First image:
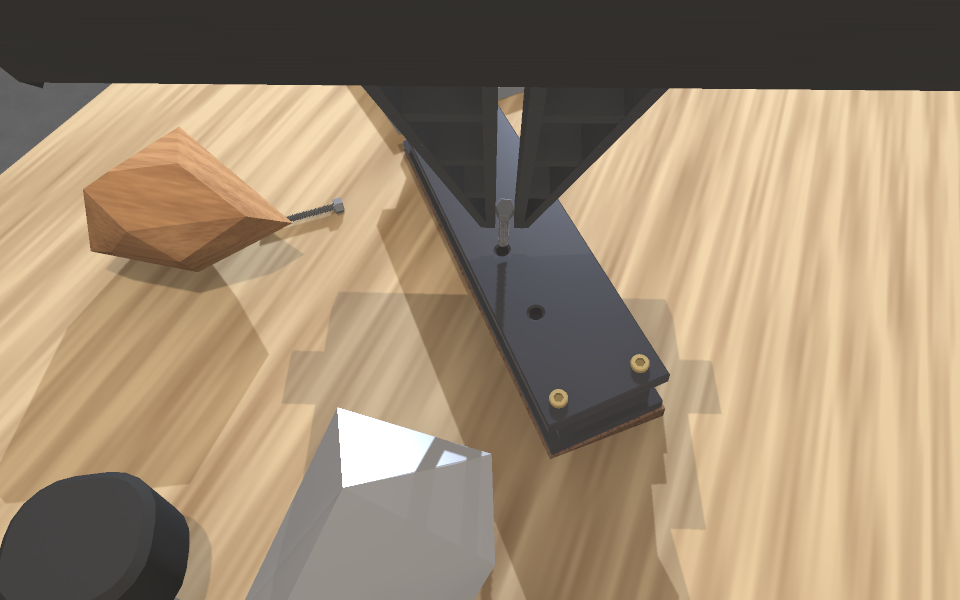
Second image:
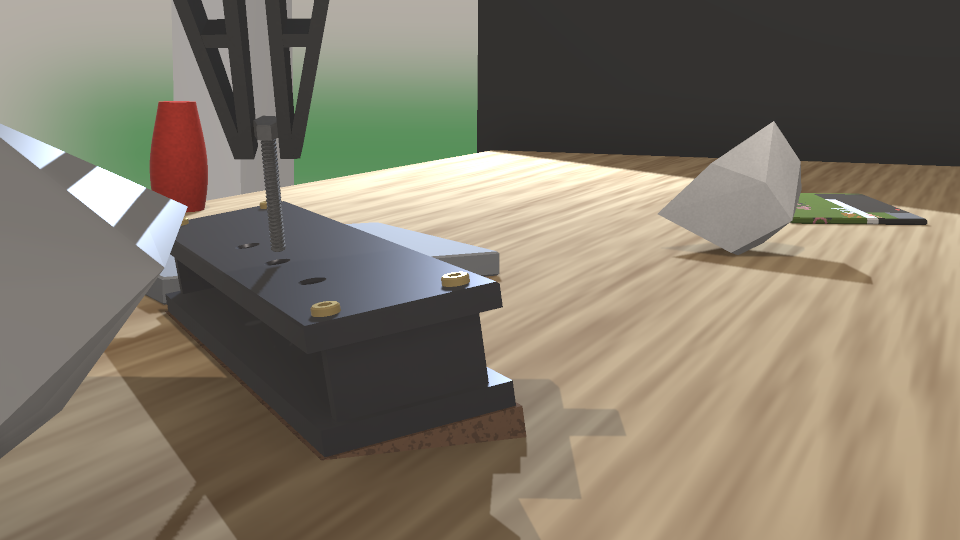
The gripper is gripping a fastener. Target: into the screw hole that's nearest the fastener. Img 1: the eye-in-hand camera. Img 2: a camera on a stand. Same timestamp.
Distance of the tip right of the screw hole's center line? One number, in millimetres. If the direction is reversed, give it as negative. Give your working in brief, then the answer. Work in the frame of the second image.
Tip at x=278, y=248, screw hole at x=277, y=262
Gap along the axis ≈ 2.4 mm
Pushed straight in, it lands at x=280, y=260
Its miss has a component of 3.3 px right
Scale that way ≈ 5.17 px/mm
Offset = 3.3 / 5.17 = 0.6 mm
=> +0.6
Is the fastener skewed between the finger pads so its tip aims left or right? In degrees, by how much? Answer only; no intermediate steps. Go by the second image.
0°
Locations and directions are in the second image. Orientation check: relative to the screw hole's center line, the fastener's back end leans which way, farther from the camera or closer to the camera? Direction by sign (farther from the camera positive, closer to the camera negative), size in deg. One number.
-19
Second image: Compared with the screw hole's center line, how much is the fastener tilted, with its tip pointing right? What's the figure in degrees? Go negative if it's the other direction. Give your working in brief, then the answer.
Tip at x=278, y=248
20 mm back along its center line: x=269, y=156
If it were straight, that would be at x=261, y=147
The difference has a component of 6.8 px right
At about 5.32 px/mm, that's 6.8 / 5.32 = 1.3 mm
Its back end leans asin(1.3 / 20) = 4° that way, so its tip points left
=> -4
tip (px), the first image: x=503, y=242
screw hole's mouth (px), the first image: x=502, y=249
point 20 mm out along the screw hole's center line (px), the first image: x=494, y=205
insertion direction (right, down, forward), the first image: [0.13, 0.52, 0.84]
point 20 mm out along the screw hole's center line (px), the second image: x=260, y=161
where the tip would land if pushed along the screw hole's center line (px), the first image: x=503, y=247
